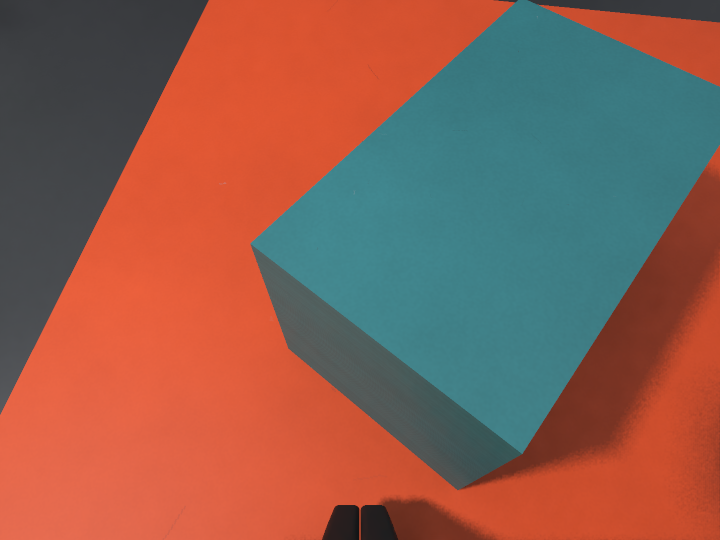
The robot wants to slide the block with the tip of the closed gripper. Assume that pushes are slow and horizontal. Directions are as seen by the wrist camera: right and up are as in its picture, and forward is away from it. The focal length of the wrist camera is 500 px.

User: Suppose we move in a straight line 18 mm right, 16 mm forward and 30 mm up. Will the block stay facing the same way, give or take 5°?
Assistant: Yes
